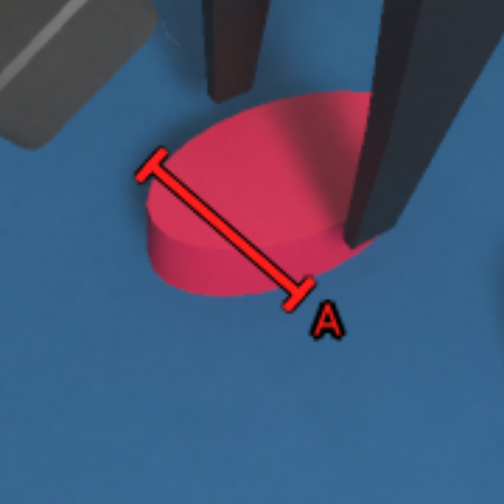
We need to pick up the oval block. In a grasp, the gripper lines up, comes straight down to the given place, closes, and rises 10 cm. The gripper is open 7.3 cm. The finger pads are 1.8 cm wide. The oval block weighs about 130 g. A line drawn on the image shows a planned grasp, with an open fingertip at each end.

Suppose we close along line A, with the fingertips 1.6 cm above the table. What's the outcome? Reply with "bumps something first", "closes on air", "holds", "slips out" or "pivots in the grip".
holds
